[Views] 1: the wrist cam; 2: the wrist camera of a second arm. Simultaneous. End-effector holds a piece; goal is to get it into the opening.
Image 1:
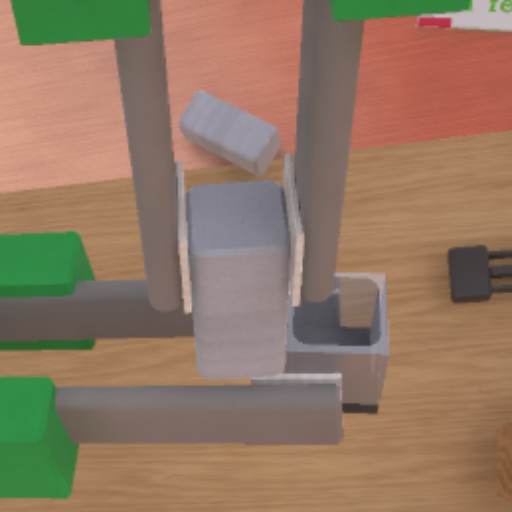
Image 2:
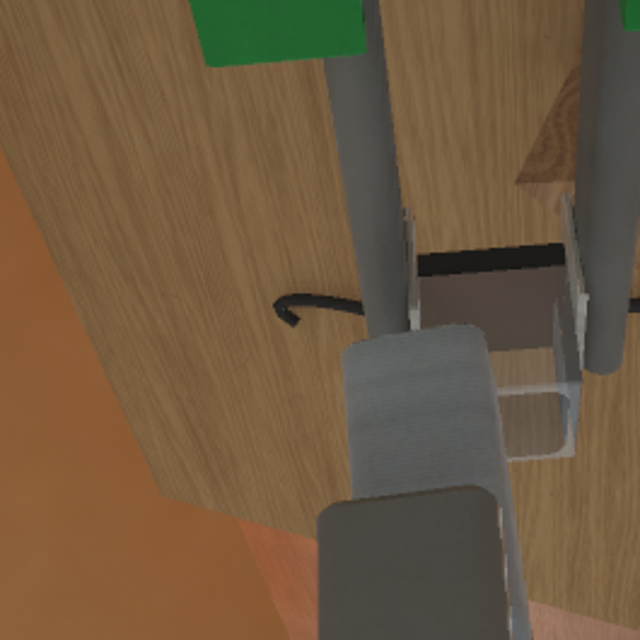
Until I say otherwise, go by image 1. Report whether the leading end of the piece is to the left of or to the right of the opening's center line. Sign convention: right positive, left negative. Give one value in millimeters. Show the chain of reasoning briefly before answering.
Leading end at [239, 345], opening at [336, 310]
Gap along the axis ≈ 1.3 mm
Pushed straight in, it lands at [239, 349]
Its miss has a component of 95.1 px left
Scale that way ≈ 4.86 px/mm
Offset = 95.1 / 4.86 = 19.6 mm
Answer: -19.6

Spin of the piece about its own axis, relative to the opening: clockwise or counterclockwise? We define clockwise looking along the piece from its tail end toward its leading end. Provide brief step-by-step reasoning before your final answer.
Across its leading end, its midline runs from [200, 347] to [278, 343]
Matched to the opening, that would run from [200, 344] to [278, 346]
So it's rolled about 7° counterclockwise
Answer: Counterclockwise

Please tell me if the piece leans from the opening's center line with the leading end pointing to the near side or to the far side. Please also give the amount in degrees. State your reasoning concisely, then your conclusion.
If it were straight, the piece would be seen about 35° from end-on
It's seen about 37° from end-on
Its tail end leans 37 - 35 = 2° to the far side, so its leading end points to the near side
Answer: Near side, 2°

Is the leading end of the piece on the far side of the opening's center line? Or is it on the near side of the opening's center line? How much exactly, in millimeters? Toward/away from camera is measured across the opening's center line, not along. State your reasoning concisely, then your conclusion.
Image 1: leading end at [239, 345], opening at [336, 310]
Image 2: leading end at [420, 366], opening at [504, 428]
Let g be the gap along the axis, d the offset away from image 1's camera, and s the offset to the right in image 1
s ≈ -19.6 mm
In image 1 it looks -9.3 mm out along the axis: 0.61 g + 0.79 d + 0.06 s = -9.3
In image 2 it looks -8.9 mm out along the axis: 0.87 g + 0.03 d + 0.49 s = -8.9
Solving: g = 1.2 mm, d = -11.2 mm
Answer: Near side, 11.2 mm
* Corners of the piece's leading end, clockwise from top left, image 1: [198, 317], [274, 312], [282, 374], [201, 379]
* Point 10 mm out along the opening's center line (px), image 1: [340, 280]
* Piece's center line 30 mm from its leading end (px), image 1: [237, 244]
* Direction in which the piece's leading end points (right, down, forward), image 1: [0.08, 0.60, 0.79]
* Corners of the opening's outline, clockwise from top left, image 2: [437, 400], [571, 390], [565, 453], [444, 462]
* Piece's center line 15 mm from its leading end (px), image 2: [431, 470]
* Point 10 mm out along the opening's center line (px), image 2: [510, 491]
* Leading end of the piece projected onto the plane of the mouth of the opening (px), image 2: [419, 357]

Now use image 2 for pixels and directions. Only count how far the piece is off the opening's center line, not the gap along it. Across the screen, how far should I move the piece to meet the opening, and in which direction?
10.5 mm to the right

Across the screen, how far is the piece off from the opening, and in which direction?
10.5 mm to the left
